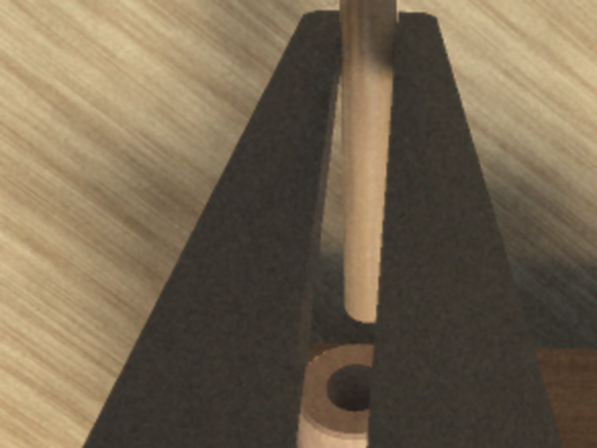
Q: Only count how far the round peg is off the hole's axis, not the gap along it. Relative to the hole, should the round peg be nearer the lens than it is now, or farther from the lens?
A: Nearer
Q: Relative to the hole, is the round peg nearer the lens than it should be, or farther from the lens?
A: Farther
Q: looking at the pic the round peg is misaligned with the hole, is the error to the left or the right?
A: to the right
